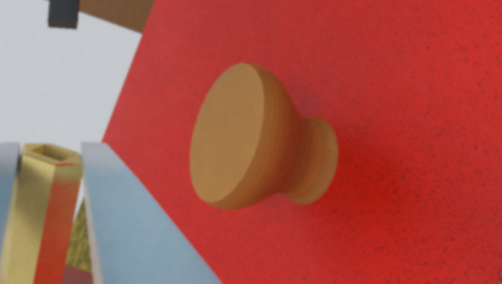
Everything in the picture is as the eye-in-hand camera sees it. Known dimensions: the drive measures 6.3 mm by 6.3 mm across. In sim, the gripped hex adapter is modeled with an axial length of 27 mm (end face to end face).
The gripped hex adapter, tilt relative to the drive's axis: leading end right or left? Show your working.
Leading end at (52, 152)
20 mm back along its center line: (33, 254)
If it were straight, that would be at (43, 268)
The difference has a component of 12.0 px left
At about 5.37 px/mm, that's 12.0 / 5.37 = 2.2 mm
Its back end leans asin(2.2 / 20) = 6° that way, so its leading end points right
So: Right

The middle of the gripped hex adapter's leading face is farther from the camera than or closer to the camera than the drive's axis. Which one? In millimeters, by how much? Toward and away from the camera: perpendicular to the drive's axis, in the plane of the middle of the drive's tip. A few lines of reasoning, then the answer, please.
Leading end at (52, 152), drive at (62, 24)
Gap along the axis ≈ 25.9 mm
Pushed straight on, it lands at (62, 22)
Its miss has a component of 2.2 px closer to the camera
Scale that way ≈ 1.23 px/mm
Offset = 2.2 / 1.23 = 1.8 mm
So: Closer, 1.8 mm

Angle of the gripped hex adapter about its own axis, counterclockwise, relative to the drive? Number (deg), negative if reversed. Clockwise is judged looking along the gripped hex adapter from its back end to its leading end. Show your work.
Across its leading end, its midline runs from (24, 143) to (82, 162)
Matched to the drive, that would run from (20, 146) to (84, 159)
So it's rolled about 23° counterclockwise
So: 23

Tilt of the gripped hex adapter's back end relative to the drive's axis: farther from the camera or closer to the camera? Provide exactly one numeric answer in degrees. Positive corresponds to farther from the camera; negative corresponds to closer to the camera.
16
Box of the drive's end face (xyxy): [47, 19, 78, 29]
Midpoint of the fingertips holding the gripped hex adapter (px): (50, 150)
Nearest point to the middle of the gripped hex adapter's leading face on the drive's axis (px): (52, 152)
